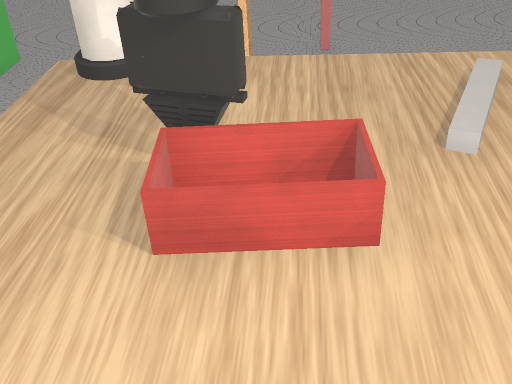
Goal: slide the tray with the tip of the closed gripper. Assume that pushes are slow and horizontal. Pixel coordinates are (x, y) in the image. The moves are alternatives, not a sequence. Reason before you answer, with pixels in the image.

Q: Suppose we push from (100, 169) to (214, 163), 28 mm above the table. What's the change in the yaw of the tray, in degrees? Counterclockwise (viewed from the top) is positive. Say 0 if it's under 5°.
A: Center of mass: (263, 190)
Looking along the push, its line passes 25 mm left of the center of mass.
Pushing on the left turns it clockwise.
Answer: -15

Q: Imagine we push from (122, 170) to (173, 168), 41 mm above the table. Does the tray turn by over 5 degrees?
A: Center of mass: (263, 190)
The line of the push goes through the center of mass.
That leaves almost no lever to turn it.
Answer: No
